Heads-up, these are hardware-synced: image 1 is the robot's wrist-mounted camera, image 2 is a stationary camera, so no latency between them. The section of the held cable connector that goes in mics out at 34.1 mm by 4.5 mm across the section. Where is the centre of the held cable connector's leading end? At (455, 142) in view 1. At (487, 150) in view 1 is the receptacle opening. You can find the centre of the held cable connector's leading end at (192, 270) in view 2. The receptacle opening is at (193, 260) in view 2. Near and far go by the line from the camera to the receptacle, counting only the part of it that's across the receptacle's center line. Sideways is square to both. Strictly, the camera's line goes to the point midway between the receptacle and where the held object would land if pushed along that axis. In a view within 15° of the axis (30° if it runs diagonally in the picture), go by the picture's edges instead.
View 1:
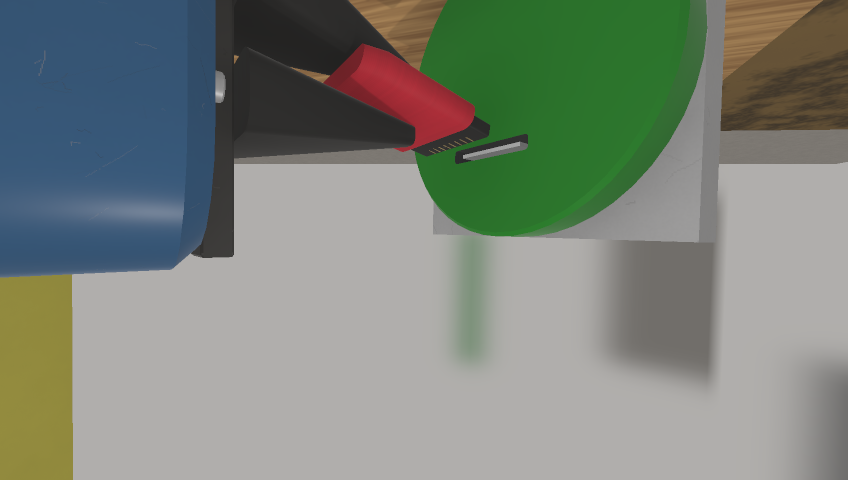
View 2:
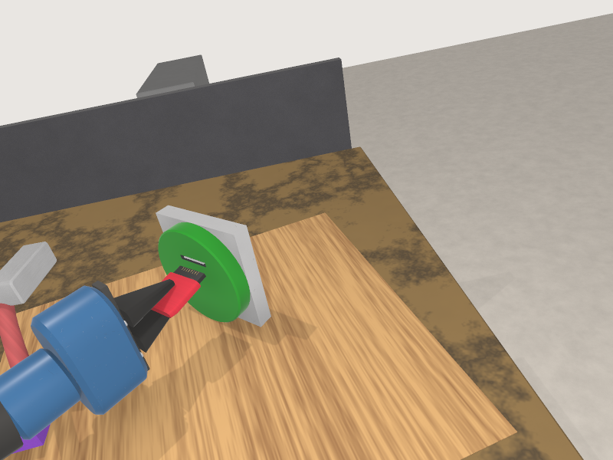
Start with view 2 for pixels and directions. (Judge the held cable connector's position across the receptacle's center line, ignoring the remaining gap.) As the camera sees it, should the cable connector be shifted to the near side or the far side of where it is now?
the far side
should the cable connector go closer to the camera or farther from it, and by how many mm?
farther from the camera, 5 mm
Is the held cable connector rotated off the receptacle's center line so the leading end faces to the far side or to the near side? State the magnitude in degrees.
6° to the near side
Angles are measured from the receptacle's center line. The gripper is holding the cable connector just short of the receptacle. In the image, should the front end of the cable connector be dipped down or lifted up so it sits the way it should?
down
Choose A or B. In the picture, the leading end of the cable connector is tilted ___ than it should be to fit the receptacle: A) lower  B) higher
B
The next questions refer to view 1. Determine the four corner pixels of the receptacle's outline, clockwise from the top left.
(455, 151), (528, 133), (527, 149), (455, 164)
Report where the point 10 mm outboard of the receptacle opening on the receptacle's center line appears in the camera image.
(468, 145)
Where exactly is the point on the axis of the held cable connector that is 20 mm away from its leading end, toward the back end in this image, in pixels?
(411, 120)
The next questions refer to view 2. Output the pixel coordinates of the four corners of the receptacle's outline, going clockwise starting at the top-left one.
(180, 254), (204, 262), (206, 267), (181, 258)
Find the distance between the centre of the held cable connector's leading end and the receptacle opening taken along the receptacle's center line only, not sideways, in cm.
0.9
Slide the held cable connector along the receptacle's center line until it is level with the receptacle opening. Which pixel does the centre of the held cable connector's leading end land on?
(199, 265)
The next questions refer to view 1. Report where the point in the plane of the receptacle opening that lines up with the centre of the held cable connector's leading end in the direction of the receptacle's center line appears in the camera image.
(471, 146)
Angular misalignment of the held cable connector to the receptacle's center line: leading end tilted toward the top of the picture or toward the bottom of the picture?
down
